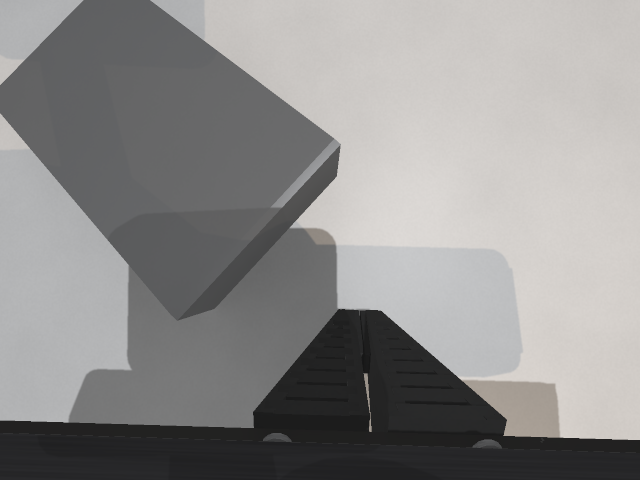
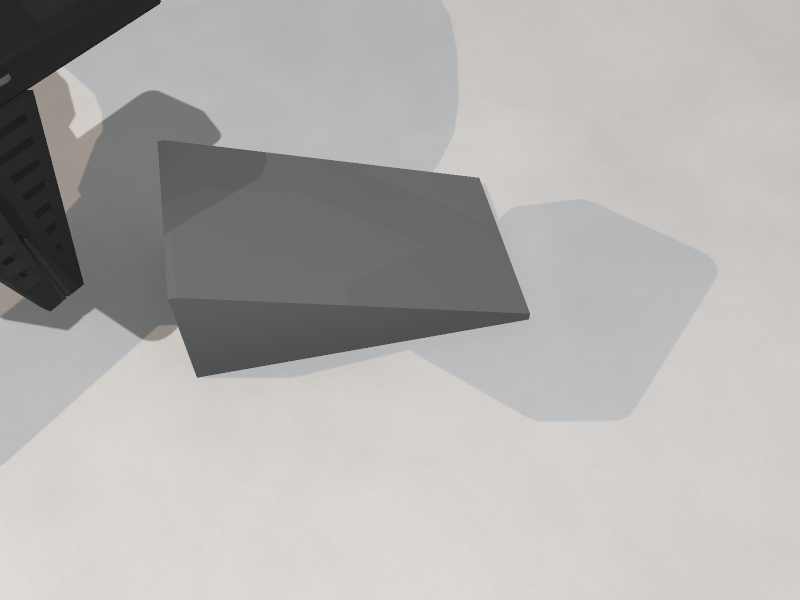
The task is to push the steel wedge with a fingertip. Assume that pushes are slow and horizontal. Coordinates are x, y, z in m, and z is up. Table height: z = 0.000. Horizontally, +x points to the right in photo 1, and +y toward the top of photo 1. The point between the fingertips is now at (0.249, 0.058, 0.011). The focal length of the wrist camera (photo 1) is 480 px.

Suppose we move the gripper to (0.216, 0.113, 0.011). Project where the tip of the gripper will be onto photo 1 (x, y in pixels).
(245, 128)

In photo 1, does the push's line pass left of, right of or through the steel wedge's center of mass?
Right of it

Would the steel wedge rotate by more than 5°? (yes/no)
yes

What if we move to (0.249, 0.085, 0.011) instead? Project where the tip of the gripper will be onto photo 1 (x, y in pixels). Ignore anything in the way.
(358, 226)
